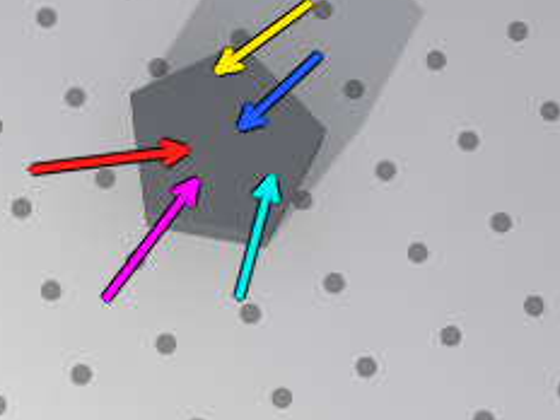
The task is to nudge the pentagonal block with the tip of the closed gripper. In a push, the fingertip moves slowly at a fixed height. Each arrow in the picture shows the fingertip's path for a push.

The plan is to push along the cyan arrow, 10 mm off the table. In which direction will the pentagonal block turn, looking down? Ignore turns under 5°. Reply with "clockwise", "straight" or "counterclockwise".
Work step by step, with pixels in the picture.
The push goes from (239, 296) to (271, 178).
In the picture, it goes mostly up.
The center of mass is at (221, 149).
The push's line passes right of the center of mass.
Pushing up, right of the center of mass, turns it counterclockwise.
Answer: counterclockwise
